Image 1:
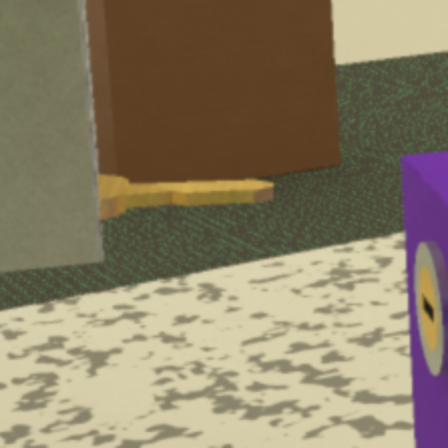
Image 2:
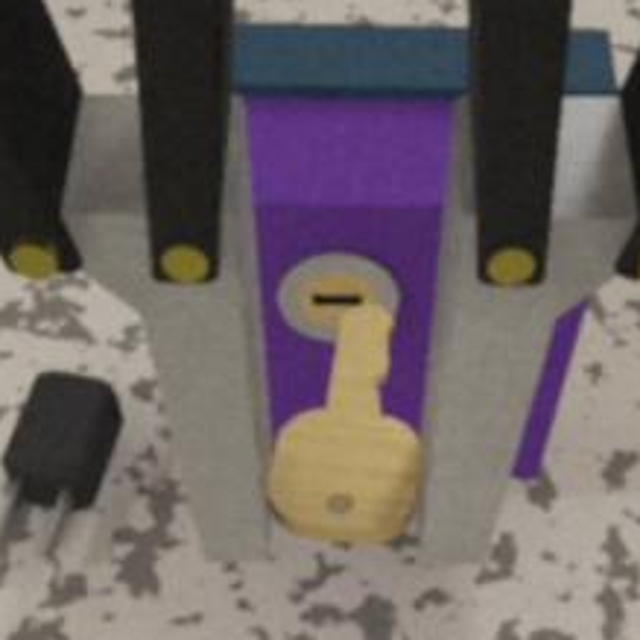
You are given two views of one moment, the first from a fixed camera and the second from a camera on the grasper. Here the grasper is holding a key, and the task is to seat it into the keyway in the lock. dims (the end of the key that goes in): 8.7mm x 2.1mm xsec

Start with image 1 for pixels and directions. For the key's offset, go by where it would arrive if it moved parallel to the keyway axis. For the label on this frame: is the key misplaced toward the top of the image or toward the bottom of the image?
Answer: Top

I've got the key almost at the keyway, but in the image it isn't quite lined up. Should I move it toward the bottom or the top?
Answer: bottom

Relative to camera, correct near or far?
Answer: Far

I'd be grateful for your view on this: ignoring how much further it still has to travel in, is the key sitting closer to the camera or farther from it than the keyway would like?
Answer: closer

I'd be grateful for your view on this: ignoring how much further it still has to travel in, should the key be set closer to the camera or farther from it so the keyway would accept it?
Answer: farther

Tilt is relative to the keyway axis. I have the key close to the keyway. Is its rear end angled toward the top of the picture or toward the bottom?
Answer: Top

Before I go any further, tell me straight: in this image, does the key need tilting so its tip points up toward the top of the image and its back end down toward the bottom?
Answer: Yes

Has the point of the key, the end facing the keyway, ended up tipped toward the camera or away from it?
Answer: Toward the camera
